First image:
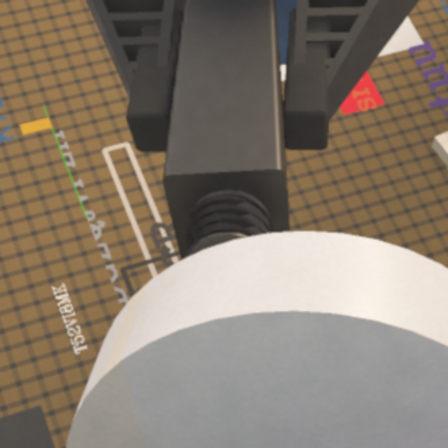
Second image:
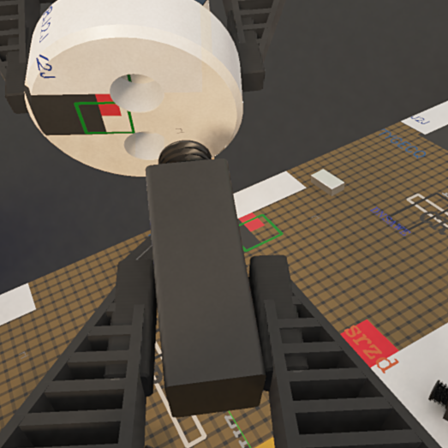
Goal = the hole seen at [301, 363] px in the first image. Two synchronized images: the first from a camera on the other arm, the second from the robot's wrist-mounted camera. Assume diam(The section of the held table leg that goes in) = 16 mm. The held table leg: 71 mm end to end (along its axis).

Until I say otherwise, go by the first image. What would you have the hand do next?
Swing the held table leg's back end 8° right and 10° to the far side, pivoting on its tip. Move the held table leg 14.2 mm right and 2.9 mm to the near side. Then slide it straight in.
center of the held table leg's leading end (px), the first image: [229, 270]
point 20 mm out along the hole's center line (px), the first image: [309, 288]
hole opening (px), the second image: [137, 94]
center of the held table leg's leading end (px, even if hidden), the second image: [184, 159]
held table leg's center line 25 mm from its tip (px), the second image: [193, 226]
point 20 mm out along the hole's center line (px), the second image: [135, 147]
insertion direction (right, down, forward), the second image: [-0.04, -0.92, 0.39]
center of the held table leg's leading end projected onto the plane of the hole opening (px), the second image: [183, 92]
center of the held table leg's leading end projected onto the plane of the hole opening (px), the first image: [208, 360]
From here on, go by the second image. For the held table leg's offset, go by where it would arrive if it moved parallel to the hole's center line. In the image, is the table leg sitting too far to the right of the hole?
Yes
